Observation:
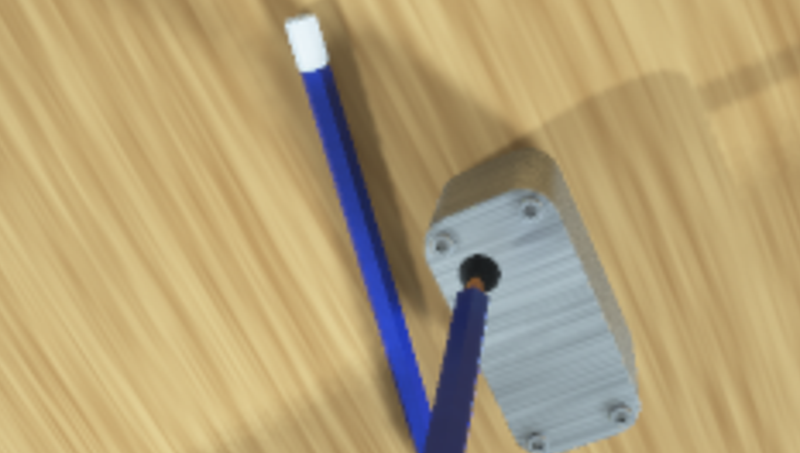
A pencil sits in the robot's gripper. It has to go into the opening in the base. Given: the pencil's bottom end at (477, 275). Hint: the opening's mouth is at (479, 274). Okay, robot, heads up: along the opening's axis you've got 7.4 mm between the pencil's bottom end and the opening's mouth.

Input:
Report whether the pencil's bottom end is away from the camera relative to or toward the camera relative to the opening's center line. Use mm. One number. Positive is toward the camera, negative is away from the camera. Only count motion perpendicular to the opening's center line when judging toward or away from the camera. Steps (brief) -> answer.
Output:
Leading end at (477, 275), opening at (479, 274)
Gap along the axis ≈ 7.4 mm
Pushed straight in, it lands at (479, 263)
Its miss has a component of 10.7 px toward the camera
Scale that way ≈ 4.03 px/mm
Offset = 10.7 / 4.03 = 2.7 mm
So: 2.7
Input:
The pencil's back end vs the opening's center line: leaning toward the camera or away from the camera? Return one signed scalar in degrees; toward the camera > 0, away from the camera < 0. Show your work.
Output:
Leading end at (477, 275)
50 mm back along its center line: (452, 410)
If it were straight, that would be at (453, 383)
The difference has a component of 27.7 px away from the camera
At about 4.83 px/mm, that's 27.7 / 4.83 = 5.7 mm
Its back end leans asin(5.7 / 50) = 7° that way, so its leading end points toward the camera
So: -7
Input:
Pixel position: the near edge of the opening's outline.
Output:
(483, 254)
